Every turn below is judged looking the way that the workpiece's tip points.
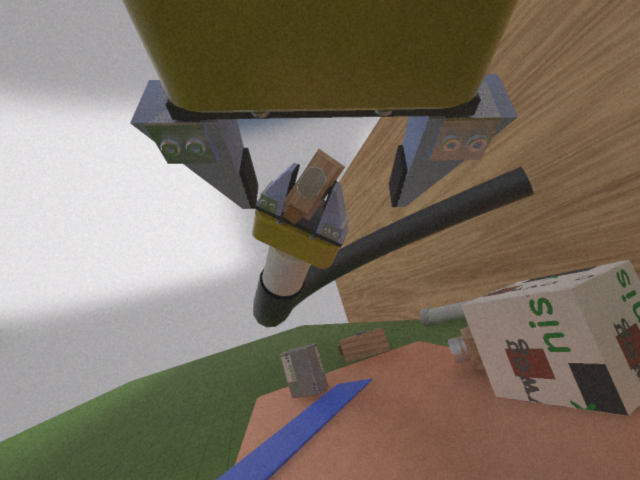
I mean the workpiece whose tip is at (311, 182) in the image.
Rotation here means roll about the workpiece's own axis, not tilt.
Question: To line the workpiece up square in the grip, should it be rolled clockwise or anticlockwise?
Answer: clockwise
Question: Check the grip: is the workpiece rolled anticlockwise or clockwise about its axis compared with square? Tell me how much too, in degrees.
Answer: 10 deg anticlockwise
